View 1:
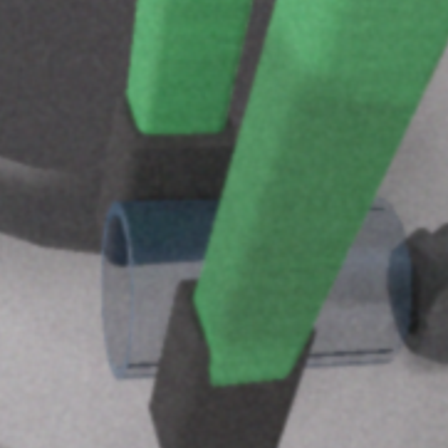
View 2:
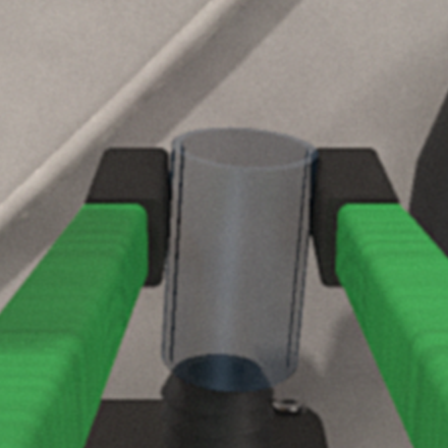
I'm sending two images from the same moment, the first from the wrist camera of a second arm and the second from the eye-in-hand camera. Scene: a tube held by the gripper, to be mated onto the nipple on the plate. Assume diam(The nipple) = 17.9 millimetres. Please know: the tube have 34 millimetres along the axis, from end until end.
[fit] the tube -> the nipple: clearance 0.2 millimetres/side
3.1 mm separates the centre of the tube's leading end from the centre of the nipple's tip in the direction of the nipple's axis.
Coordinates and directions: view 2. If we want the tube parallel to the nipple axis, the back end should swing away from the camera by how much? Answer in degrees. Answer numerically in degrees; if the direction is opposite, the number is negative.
7

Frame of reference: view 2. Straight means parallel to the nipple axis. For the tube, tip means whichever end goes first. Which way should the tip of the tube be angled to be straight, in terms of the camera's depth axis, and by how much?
Toward the camera, 7°

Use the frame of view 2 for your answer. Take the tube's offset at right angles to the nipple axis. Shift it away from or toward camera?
Away

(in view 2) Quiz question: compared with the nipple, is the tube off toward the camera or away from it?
Toward it

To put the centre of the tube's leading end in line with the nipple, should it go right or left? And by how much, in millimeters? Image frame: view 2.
left, 1.9 mm

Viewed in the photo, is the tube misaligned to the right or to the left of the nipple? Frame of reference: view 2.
Right

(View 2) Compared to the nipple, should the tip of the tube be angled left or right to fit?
Right.

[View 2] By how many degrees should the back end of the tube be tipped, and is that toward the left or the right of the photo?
4°, toward the left.
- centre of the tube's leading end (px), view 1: [381, 280]
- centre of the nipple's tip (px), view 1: [406, 300]
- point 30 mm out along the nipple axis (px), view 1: [177, 343]
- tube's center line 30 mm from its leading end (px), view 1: [148, 289]
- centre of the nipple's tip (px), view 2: [217, 369]
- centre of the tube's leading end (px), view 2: [229, 357]
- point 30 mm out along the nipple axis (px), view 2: [216, 182]
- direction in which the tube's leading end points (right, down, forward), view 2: [-0.07, 0.95, 0.30]
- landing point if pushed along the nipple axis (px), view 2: [229, 376]
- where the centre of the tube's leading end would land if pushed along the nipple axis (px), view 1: [404, 276]

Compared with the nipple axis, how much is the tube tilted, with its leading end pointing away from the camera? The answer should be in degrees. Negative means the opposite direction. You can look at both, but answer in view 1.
3

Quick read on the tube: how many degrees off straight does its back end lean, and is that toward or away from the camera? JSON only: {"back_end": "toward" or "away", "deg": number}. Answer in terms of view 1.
{"back_end": "toward", "deg": 3}
